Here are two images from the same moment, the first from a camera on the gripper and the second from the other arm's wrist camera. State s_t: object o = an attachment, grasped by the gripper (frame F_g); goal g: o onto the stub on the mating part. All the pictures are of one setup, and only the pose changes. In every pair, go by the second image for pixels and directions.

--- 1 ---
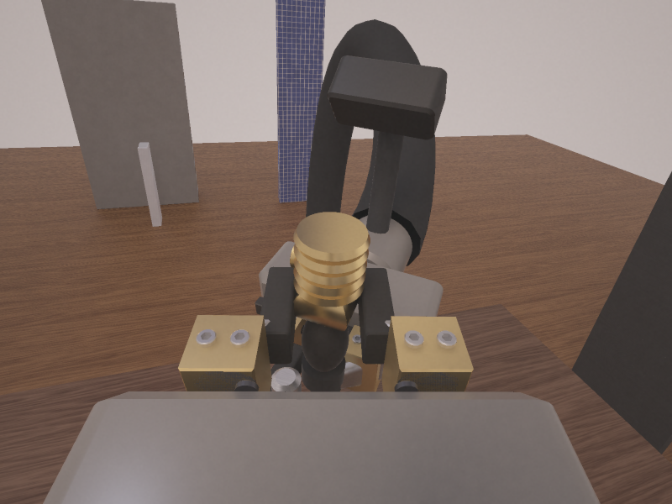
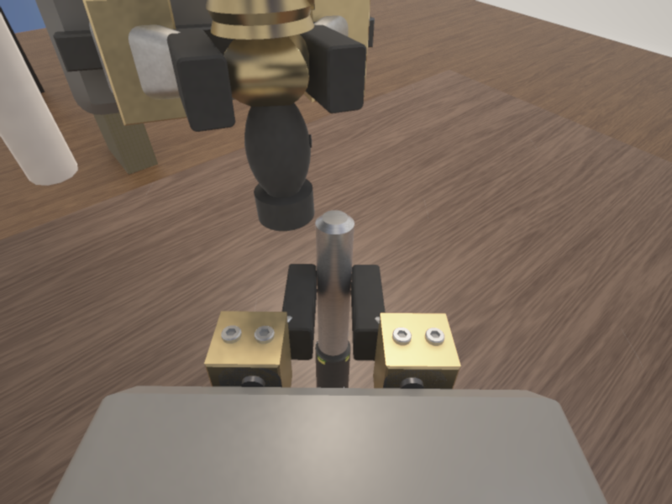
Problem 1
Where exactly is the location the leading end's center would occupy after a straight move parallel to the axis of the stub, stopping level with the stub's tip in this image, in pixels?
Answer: (287, 224)

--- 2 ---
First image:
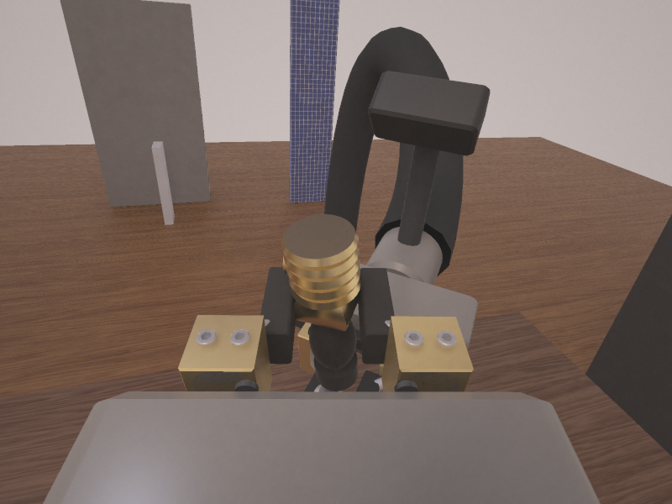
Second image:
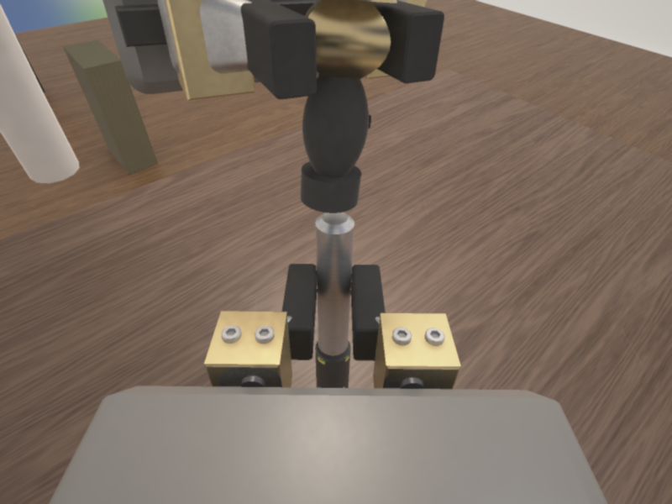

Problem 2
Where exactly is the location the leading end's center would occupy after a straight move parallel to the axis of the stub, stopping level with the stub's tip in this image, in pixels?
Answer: (329, 225)
